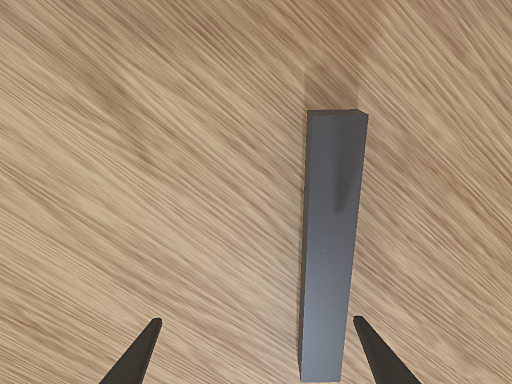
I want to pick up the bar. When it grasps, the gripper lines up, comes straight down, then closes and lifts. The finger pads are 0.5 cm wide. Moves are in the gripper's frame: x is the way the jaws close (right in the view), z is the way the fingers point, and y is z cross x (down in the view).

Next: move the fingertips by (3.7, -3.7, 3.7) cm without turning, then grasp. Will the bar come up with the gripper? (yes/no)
yes
